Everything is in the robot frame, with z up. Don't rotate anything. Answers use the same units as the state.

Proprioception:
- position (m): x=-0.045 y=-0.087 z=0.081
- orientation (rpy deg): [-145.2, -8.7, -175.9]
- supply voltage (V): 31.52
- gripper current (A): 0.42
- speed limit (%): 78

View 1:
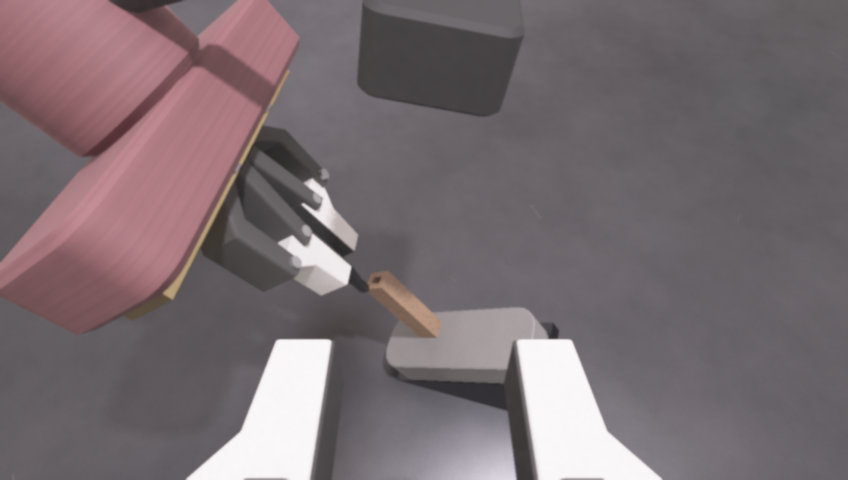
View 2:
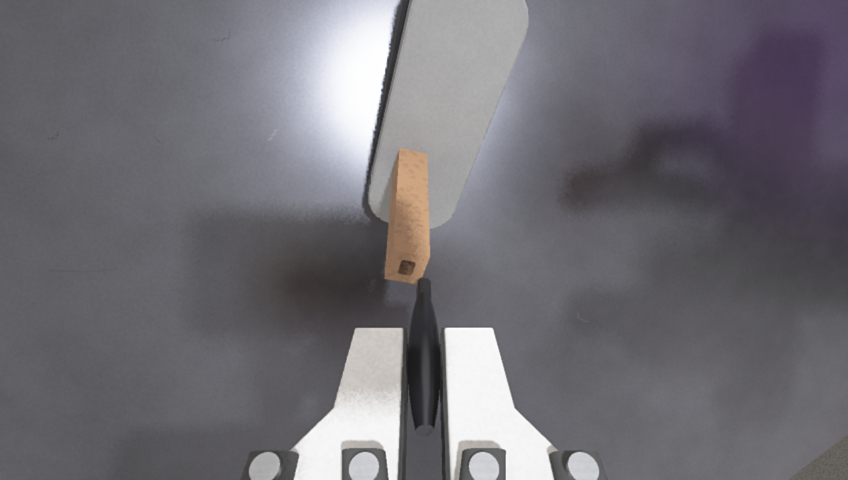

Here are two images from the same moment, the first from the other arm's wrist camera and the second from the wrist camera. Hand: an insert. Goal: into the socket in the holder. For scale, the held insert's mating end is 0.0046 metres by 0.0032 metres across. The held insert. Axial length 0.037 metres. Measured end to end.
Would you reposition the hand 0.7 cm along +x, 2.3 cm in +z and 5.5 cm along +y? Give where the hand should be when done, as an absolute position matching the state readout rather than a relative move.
x=-0.038 y=-0.032 z=0.104

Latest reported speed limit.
78%
